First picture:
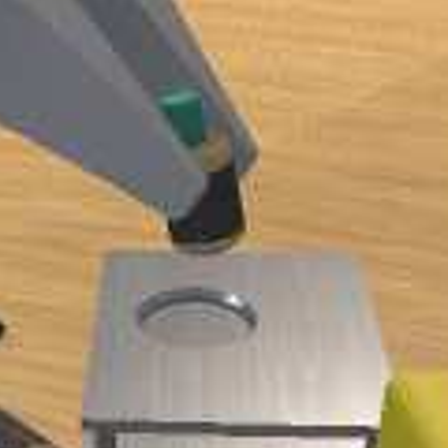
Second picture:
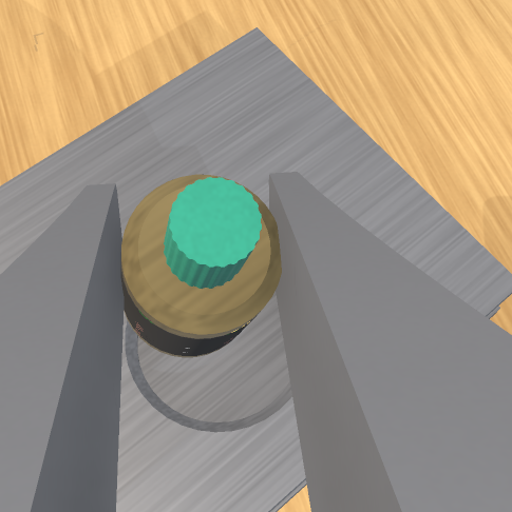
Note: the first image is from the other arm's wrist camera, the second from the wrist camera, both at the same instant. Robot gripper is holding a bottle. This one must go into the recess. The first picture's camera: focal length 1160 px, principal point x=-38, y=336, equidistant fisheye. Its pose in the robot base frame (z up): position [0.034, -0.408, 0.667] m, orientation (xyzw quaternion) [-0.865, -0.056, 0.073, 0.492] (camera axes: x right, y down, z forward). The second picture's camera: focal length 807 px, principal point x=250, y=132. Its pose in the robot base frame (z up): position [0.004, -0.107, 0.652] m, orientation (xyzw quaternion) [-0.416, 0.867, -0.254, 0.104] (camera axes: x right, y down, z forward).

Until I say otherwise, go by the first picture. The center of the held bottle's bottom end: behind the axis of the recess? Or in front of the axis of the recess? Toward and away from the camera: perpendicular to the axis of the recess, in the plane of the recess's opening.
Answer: behind
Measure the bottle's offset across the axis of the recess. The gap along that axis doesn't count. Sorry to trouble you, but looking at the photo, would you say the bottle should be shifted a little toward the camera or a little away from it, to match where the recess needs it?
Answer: toward
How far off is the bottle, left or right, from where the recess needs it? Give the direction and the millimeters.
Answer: 3.0 mm right
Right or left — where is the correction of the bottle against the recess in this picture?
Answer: Left
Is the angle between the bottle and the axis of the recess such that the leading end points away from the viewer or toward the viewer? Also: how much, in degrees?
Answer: toward, 1°
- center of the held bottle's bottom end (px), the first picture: x=210, y=241
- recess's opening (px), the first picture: x=196, y=316
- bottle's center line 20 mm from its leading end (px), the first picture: x=195, y=172
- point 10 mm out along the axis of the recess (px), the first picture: x=197, y=284
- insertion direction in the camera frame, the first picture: [0.07, 0.86, 0.50]
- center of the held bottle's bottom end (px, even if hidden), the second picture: x=187, y=291
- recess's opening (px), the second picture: x=218, y=334
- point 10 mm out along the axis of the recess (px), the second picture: x=218, y=315
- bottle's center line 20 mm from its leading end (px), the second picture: x=198, y=263
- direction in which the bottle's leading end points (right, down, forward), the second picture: [-0.15, 0.37, 0.92]
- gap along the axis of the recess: 2.08 cm
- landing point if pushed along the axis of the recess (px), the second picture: x=191, y=334
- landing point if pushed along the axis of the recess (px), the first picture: x=207, y=310
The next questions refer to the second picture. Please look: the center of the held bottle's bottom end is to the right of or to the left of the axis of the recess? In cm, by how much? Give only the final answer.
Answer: left, 0.48 cm
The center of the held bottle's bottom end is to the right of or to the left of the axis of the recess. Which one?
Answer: left
